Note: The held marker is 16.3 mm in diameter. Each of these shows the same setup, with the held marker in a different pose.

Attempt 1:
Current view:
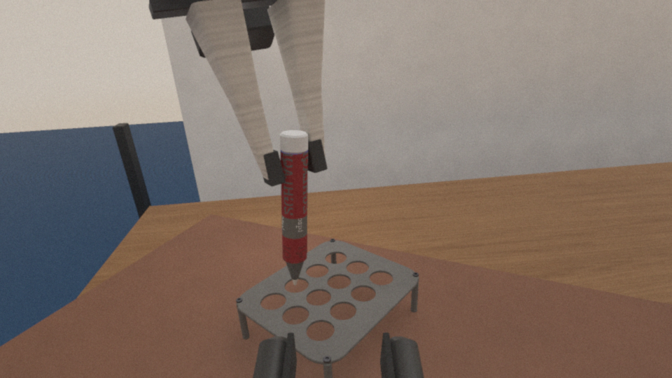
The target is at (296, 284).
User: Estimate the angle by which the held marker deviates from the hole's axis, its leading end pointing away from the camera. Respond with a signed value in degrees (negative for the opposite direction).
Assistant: -2

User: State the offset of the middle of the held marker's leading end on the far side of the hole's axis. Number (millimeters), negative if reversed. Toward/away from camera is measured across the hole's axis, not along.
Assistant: -15.1

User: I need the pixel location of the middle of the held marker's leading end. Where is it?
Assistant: (295, 284)

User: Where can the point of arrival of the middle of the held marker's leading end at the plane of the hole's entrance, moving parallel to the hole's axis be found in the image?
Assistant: (296, 298)

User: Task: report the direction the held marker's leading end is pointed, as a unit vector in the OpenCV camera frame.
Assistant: [-0.04, 0.92, 0.38]

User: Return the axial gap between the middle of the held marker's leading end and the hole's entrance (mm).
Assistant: 11.9 mm

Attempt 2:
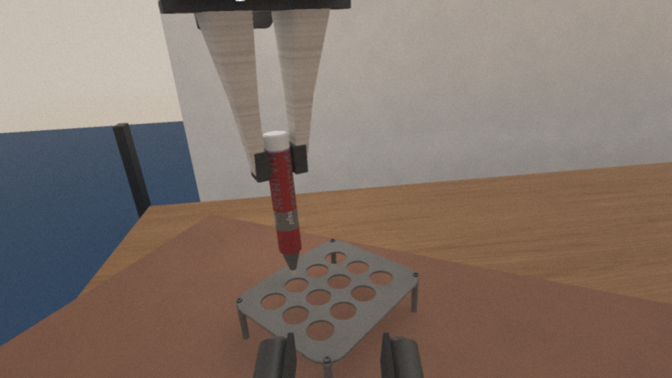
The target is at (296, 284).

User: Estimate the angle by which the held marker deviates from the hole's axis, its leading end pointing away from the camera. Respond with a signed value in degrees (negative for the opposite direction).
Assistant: -3

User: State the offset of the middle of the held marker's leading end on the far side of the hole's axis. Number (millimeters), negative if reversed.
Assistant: 2.6

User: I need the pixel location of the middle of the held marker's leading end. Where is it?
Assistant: (294, 275)

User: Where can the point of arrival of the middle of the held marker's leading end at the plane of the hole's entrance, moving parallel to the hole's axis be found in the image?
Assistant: (294, 283)

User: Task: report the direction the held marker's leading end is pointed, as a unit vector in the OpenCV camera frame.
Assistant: [0.07, 0.93, 0.37]

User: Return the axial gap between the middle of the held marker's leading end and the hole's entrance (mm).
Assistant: 7.1 mm

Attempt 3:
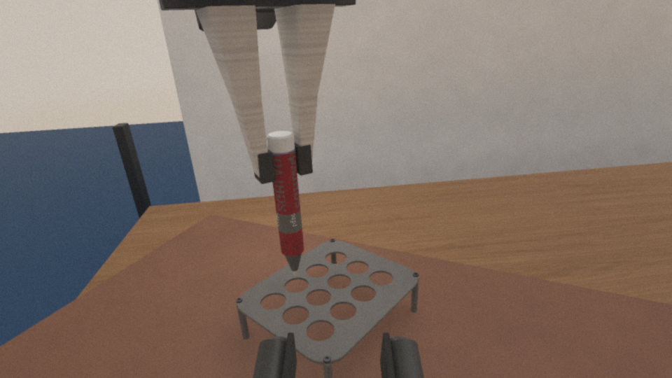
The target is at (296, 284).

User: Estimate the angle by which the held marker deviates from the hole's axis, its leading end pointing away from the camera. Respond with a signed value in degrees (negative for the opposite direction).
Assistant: 0

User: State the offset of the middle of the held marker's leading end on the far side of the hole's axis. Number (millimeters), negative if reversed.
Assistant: 0.0

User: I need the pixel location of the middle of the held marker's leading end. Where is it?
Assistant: (295, 275)

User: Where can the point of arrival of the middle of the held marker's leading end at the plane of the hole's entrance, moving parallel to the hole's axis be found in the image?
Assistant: (296, 284)

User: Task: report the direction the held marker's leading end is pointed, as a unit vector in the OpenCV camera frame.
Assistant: [0.04, 0.91, 0.42]

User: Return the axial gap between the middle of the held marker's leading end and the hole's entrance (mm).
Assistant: 8.4 mm

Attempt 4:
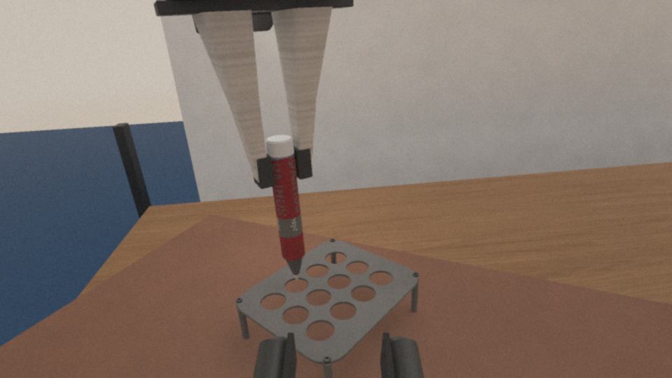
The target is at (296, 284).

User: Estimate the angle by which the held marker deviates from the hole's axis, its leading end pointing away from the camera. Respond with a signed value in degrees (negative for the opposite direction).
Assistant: 0

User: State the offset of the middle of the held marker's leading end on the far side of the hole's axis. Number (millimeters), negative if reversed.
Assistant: -2.3

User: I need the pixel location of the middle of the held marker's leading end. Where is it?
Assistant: (296, 279)

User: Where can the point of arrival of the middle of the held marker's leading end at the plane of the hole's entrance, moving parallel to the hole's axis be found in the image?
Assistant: (297, 286)

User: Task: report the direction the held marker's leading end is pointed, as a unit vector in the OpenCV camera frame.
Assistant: [0.06, 0.90, 0.42]

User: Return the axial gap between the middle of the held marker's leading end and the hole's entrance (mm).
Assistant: 6.6 mm

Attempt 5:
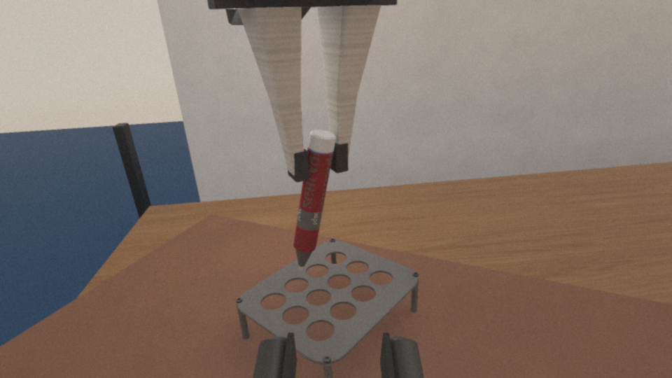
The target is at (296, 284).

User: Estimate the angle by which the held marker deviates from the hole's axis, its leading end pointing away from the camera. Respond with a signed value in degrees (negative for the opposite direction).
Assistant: 3

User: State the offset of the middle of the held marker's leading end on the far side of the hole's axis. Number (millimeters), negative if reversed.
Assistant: 3.6

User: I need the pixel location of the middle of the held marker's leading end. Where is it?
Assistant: (300, 270)

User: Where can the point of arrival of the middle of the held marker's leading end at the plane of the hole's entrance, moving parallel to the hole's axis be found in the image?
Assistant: (301, 281)

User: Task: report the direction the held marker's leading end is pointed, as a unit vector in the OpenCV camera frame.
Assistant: [-0.18, 0.89, 0.43]

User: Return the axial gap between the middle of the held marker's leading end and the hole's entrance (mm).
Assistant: 9.5 mm

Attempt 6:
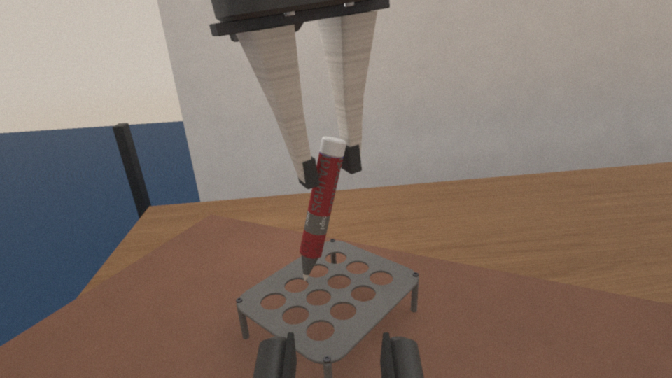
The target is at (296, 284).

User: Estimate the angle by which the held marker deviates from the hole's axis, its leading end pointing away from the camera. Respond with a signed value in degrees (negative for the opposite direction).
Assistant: -6

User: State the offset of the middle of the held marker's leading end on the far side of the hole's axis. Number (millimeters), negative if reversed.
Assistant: -1.1

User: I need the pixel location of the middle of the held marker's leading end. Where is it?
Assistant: (304, 280)

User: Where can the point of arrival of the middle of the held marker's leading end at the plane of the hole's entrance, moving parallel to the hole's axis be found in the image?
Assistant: (305, 284)

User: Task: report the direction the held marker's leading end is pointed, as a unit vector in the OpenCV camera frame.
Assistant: [-0.21, 0.94, 0.28]

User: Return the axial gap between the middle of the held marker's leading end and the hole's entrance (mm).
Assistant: 4.2 mm

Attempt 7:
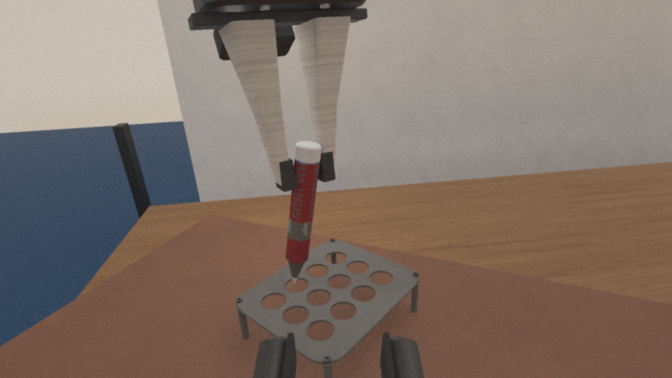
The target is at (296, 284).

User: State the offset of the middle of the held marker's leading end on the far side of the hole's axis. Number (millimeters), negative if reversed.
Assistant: 1.2

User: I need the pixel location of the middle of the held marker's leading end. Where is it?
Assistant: (294, 282)

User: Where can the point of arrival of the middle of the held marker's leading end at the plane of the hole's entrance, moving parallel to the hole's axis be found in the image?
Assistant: (294, 284)

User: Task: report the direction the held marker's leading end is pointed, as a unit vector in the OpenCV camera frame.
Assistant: [-0.13, 0.91, 0.40]

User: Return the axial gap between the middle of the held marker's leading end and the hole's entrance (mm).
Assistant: 1.9 mm

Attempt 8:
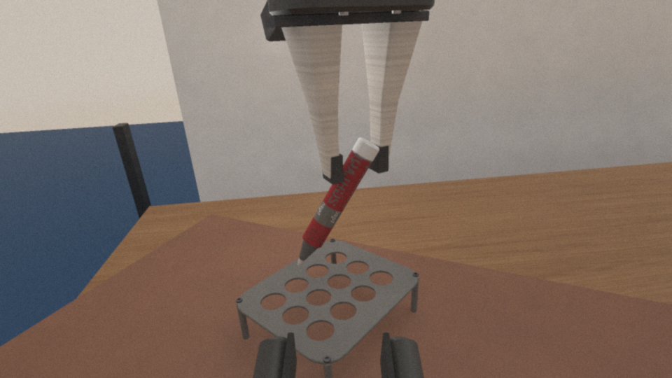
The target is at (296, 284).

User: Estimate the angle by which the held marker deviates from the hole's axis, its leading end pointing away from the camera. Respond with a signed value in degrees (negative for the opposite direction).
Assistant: -1

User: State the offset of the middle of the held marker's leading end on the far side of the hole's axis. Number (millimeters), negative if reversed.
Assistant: 10.9

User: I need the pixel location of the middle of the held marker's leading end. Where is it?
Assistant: (298, 264)

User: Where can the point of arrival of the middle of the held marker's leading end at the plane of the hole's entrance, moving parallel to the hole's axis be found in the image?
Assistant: (299, 275)

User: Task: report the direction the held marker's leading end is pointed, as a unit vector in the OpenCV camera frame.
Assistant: [-0.49, 0.83, 0.27]

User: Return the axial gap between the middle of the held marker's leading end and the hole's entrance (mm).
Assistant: 10.2 mm
